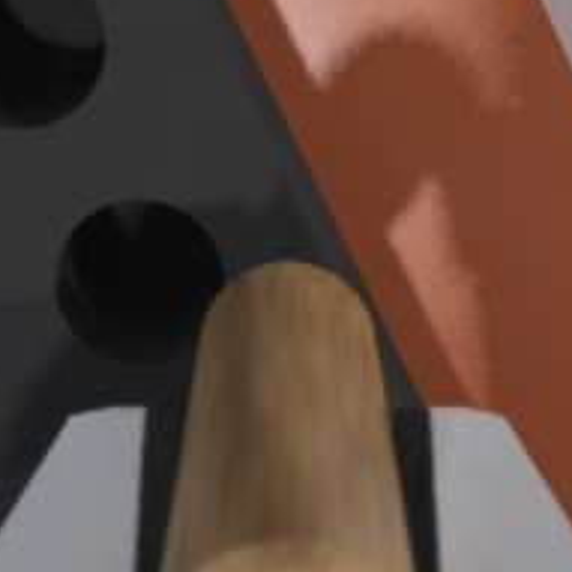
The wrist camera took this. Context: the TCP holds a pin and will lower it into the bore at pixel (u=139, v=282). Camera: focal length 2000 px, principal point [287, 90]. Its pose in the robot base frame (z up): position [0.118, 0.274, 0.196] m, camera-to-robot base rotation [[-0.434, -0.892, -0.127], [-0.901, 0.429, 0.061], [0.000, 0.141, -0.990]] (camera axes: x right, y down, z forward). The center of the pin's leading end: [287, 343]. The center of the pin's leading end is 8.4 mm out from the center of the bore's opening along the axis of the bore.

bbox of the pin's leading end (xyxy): [217, 274, 357, 410]
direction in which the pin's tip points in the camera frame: [0.00, -0.14, 0.99]
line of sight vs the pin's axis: 15 degrees
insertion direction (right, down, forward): [0.00, -0.14, 0.99]
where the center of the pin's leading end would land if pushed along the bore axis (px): [287, 314]
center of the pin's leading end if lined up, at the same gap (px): [131, 308]
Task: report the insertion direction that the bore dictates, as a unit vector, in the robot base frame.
[0.00, 0.00, -1.00]
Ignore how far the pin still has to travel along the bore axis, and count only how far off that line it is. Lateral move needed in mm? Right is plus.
-11.6 mm
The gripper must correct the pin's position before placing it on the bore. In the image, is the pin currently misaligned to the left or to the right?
To the right
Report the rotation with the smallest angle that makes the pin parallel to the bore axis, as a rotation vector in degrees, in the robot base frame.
[0, 0, 0]
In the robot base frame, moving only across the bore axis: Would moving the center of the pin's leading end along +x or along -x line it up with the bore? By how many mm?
7.4 mm +x
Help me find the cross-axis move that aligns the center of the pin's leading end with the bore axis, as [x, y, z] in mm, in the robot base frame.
[7.4, 9.3, 0.0]
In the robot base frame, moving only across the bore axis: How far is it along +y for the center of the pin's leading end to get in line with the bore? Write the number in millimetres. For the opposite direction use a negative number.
9.3
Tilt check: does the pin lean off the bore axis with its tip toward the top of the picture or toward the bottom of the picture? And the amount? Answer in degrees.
0 degrees
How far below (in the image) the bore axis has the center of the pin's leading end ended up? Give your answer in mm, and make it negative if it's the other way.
2.6
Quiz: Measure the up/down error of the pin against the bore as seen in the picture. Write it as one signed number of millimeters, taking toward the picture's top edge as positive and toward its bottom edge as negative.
-2.6 mm
